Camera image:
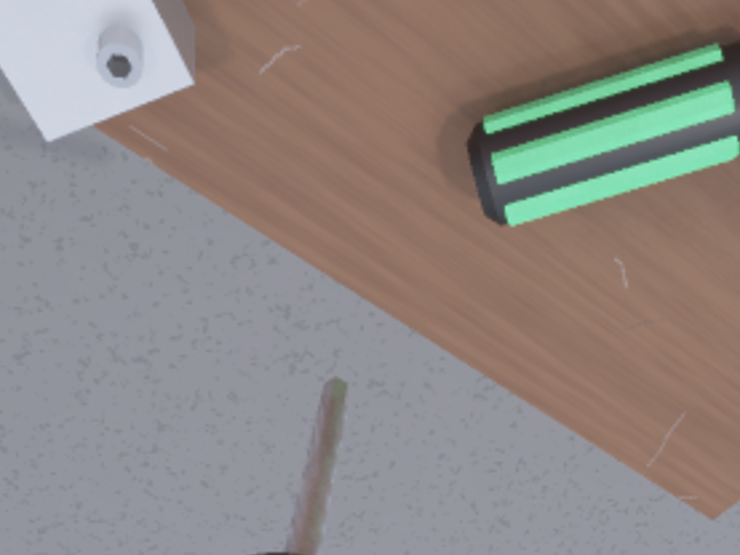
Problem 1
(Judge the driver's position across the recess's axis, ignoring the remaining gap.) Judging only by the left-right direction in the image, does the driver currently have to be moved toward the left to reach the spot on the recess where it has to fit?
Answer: Yes

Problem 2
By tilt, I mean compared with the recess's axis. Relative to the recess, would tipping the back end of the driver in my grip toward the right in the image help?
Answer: Yes

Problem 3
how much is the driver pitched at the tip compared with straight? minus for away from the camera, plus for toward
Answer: -19°

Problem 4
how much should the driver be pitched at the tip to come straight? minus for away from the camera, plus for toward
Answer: +19°

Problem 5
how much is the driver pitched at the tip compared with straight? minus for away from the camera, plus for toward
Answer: -19°

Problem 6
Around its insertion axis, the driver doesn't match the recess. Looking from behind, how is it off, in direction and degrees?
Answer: Clockwise by 19°

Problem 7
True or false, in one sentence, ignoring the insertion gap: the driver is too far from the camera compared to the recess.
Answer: True, it is too far from the camera.

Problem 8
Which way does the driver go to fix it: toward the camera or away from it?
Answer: Toward the camera, 9.8 mm.
